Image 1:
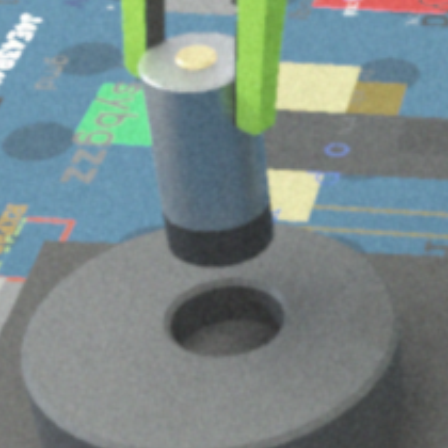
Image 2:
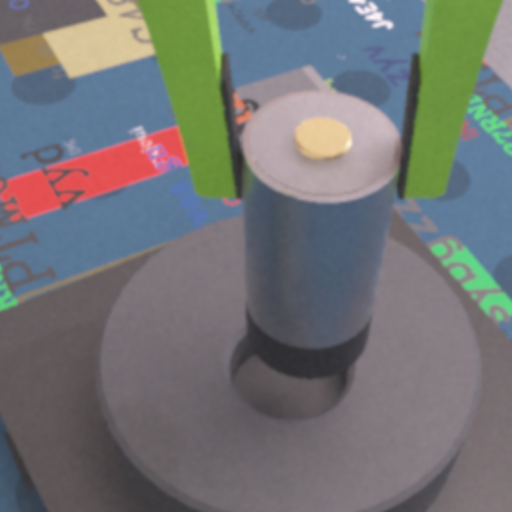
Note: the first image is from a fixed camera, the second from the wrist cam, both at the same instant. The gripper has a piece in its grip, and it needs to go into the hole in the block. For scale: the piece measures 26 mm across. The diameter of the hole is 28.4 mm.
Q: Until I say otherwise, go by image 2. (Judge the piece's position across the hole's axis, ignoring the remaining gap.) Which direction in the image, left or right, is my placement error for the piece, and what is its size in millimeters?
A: Right, 3.6 mm

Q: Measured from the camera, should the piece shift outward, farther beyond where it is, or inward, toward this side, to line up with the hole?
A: Outward

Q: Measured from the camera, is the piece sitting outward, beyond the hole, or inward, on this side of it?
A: Inward
